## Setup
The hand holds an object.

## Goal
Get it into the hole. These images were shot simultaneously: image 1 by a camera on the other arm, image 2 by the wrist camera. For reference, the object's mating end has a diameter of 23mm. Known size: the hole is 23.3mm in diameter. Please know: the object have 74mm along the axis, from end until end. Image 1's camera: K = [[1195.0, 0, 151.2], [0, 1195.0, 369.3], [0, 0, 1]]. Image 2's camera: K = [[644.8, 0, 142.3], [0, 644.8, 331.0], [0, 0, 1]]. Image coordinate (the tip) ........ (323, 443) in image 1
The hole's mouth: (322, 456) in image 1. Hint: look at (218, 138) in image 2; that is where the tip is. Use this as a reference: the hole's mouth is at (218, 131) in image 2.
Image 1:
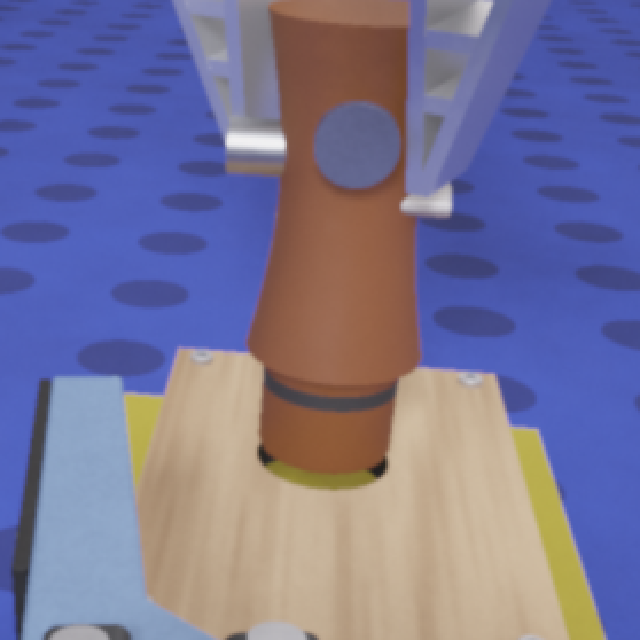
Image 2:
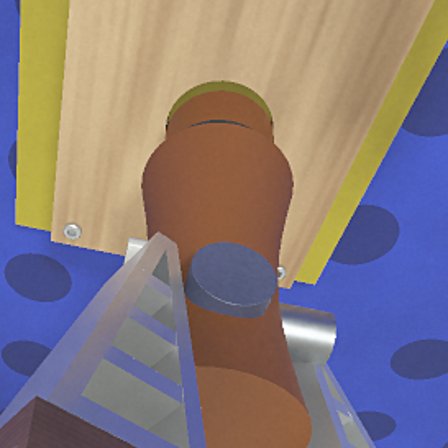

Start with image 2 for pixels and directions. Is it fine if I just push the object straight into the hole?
Yes. It's lined up and straight, so slide it straight in.
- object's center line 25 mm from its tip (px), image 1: (336, 311)
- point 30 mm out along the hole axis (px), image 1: (338, 298)
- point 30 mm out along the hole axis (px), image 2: (214, 219)
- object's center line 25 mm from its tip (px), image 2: (215, 211)
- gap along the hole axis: 2.8 mm
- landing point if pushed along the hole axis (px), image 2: (219, 131)
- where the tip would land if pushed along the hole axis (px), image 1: (322, 456)
